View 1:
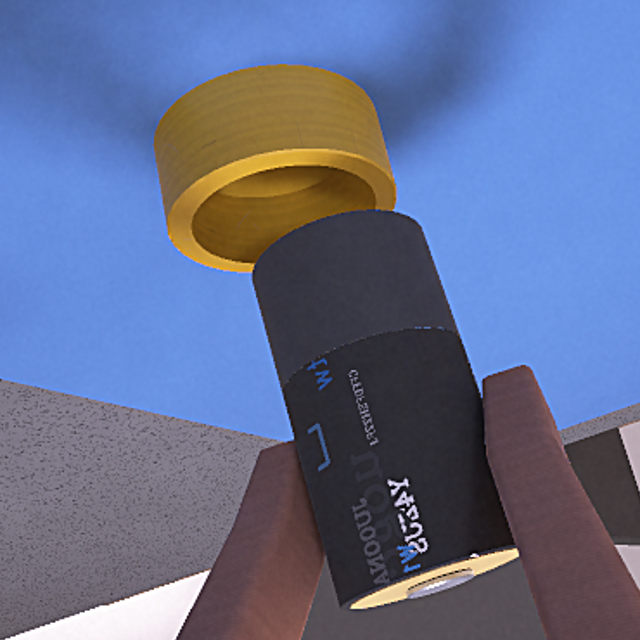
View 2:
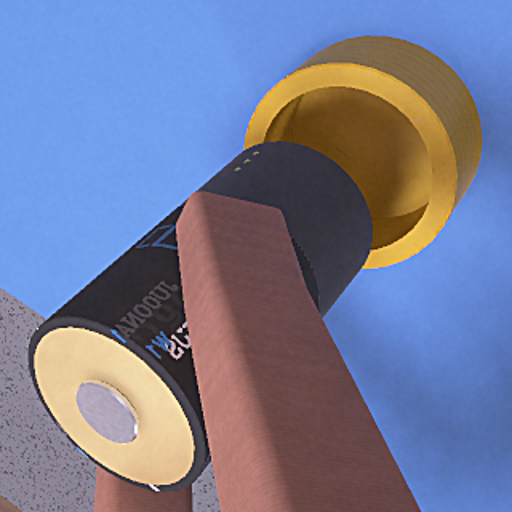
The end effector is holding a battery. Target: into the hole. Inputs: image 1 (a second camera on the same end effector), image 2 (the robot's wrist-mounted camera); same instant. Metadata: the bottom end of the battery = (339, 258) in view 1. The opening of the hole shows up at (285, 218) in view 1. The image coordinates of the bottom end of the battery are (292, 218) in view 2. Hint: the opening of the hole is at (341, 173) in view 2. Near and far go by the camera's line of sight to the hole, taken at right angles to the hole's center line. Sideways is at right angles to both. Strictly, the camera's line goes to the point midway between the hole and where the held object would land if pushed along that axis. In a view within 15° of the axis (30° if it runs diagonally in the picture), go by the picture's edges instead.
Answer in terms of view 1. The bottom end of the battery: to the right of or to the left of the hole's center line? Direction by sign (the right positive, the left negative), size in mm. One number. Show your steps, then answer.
Leading end at (339, 258), hole at (285, 218)
Gap along the axis ≈ 10.8 mm
Pushed straight in, it lands at (327, 208)
Its miss has a component of 42.6 px to the right
Scale that way ≈ 5.28 px/mm
Offset = 42.6 / 5.28 = 8.1 mm
So: 8.1

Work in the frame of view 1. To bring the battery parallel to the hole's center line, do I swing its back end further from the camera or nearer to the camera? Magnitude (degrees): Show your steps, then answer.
If it were straight, the battery would be seen about 63° from end-on
It's seen about 63° from end-on
Its back end leans 63 - 63 = 0°
So: 0 deg

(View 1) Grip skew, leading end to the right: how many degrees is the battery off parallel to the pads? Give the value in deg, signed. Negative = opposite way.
-5
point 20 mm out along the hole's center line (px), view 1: (306, 312)
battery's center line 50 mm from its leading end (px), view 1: (418, 514)
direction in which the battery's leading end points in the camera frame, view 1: [-0.30, -0.89, 0.34]
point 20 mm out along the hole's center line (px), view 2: (300, 217)
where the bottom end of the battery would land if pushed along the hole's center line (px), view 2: (314, 195)

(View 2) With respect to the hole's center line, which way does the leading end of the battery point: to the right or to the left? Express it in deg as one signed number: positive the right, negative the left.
0
